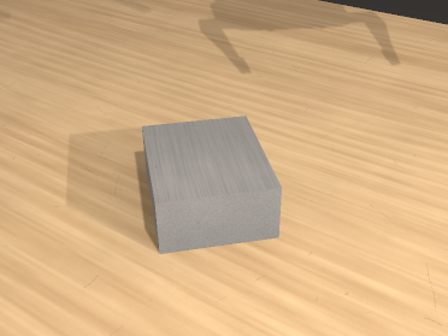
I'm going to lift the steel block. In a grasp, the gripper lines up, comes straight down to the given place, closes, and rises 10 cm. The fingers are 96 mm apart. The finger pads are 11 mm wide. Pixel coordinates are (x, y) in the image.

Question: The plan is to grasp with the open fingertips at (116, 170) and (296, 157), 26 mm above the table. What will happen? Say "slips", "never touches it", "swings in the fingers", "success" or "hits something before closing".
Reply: success
